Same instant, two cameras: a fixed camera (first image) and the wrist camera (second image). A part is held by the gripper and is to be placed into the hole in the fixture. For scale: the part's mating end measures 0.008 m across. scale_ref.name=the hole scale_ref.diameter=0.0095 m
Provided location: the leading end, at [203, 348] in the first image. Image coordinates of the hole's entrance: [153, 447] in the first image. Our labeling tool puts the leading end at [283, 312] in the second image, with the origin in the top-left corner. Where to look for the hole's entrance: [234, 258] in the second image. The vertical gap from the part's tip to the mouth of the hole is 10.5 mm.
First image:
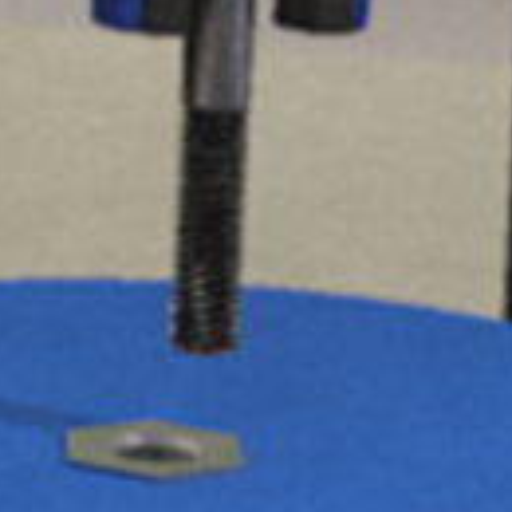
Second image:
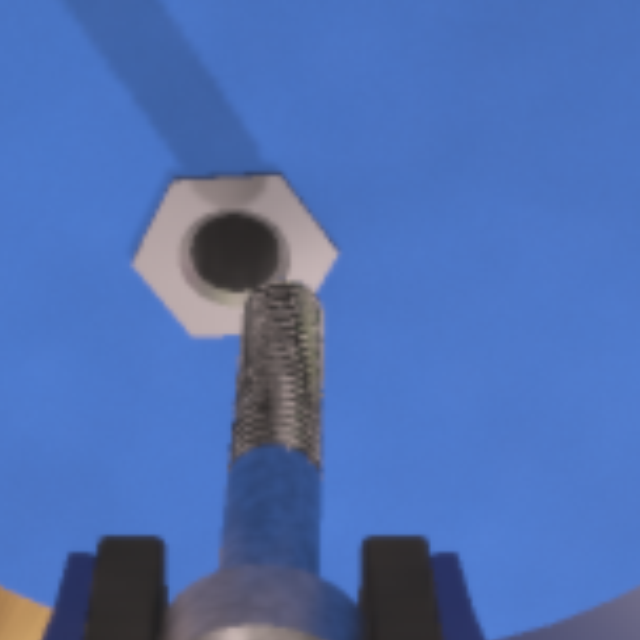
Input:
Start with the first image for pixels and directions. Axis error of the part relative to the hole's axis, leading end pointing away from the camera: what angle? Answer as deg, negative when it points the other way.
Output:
0
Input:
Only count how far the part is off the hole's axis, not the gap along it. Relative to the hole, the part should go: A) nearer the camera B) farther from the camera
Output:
A
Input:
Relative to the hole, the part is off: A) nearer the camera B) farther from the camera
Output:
B
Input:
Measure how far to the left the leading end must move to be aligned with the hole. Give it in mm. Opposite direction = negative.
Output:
4.8
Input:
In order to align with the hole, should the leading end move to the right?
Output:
No
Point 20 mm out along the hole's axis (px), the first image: [162, 267]
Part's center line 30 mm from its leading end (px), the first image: [216, 77]
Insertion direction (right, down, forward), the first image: [-0.05, 0.99, 0.14]
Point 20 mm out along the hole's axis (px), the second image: [221, 362]
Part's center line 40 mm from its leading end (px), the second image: [268, 585]
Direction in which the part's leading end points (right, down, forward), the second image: [0.04, -0.59, 0.81]
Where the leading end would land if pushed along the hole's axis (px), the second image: [286, 260]
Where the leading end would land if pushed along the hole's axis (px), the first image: [198, 442]
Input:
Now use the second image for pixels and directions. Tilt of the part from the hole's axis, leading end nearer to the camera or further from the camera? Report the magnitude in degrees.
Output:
0°
